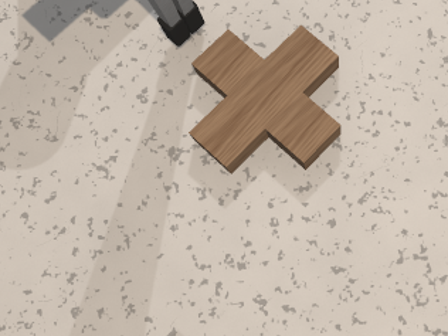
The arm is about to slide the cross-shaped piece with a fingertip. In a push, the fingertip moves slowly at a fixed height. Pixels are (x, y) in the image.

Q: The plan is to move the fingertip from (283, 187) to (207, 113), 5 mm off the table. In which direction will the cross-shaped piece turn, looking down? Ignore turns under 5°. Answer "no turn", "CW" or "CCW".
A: CW
